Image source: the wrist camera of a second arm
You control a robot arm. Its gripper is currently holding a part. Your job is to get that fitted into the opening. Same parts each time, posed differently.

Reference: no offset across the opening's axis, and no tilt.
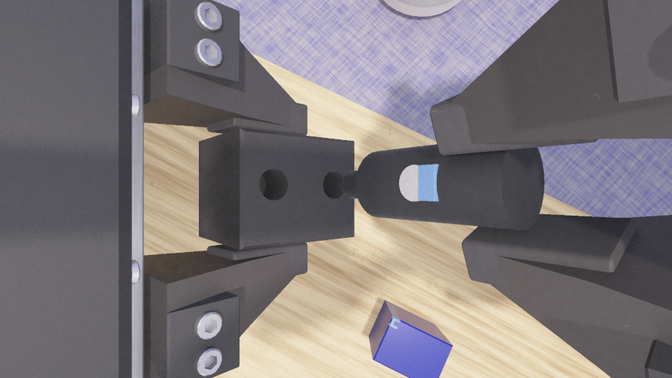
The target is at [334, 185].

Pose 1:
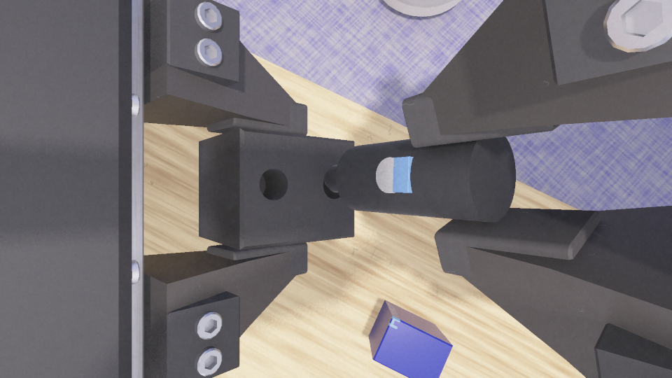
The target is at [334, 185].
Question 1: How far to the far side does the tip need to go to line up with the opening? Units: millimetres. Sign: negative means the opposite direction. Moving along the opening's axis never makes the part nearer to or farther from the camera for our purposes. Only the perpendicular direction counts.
3.3

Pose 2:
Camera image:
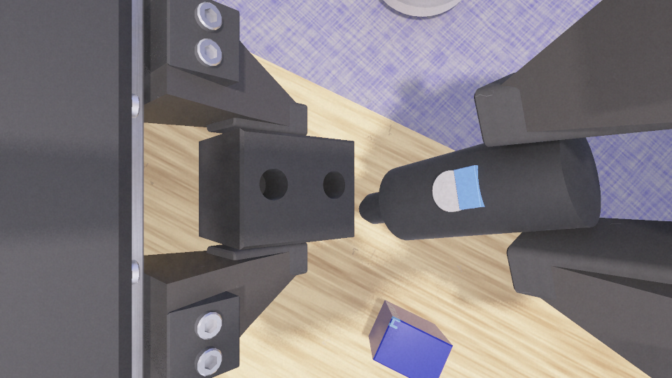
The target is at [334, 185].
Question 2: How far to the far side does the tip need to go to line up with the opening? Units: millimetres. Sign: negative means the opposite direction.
2.2

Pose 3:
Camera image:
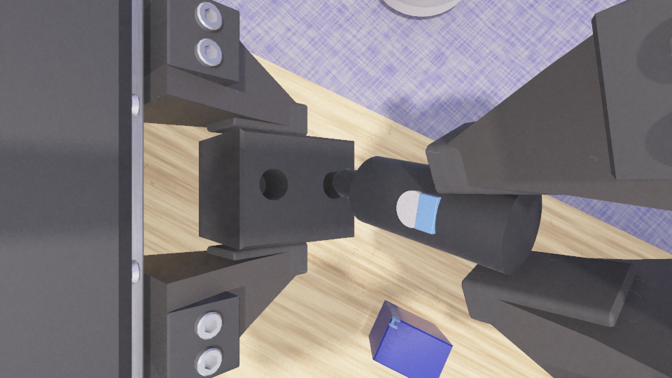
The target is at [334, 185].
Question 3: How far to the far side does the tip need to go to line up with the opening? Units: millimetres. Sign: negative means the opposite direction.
4.4

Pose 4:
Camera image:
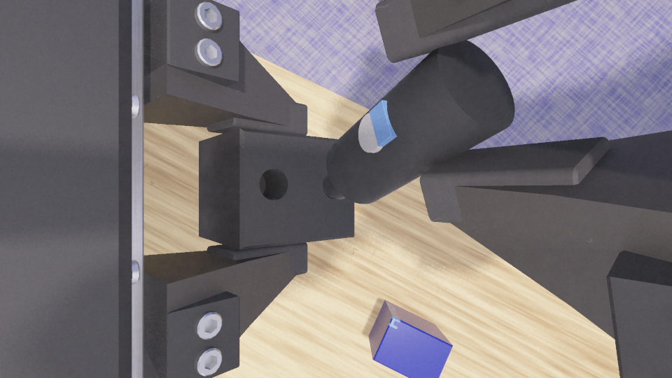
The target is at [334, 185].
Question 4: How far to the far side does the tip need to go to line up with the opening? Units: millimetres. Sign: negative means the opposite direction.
8.4

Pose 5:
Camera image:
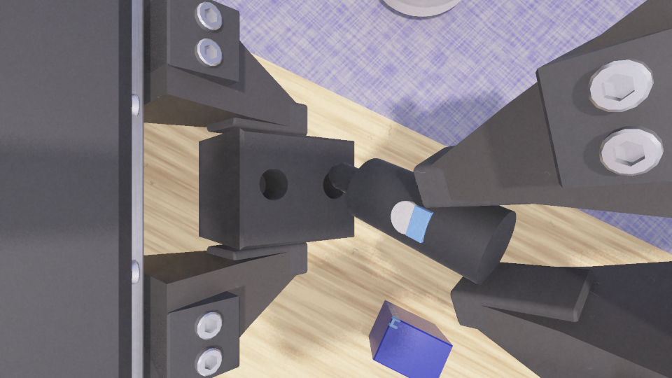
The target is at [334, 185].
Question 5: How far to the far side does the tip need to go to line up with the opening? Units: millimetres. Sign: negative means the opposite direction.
1.1

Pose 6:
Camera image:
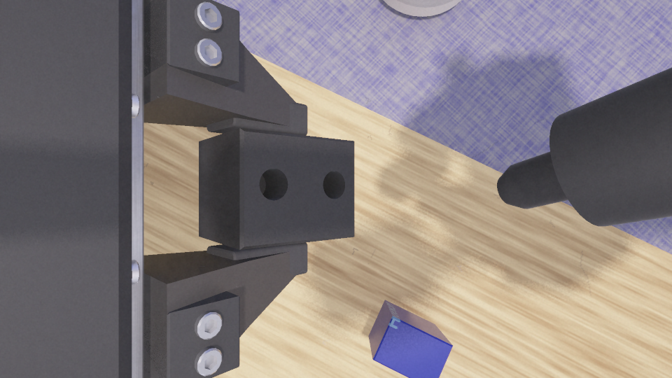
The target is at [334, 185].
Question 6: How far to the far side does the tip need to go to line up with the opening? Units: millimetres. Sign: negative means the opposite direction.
4.5

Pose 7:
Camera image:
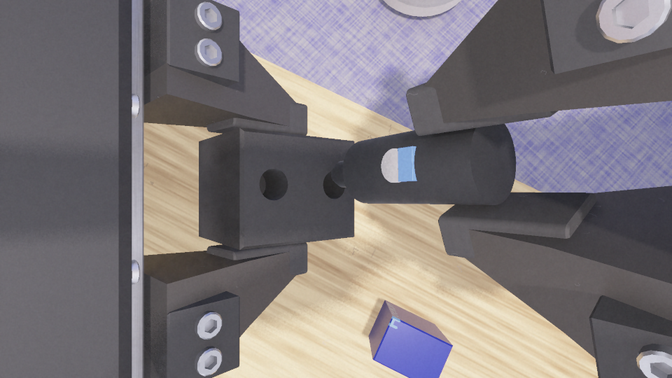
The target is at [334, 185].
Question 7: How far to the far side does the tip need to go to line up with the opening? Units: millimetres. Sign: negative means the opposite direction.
-1.0
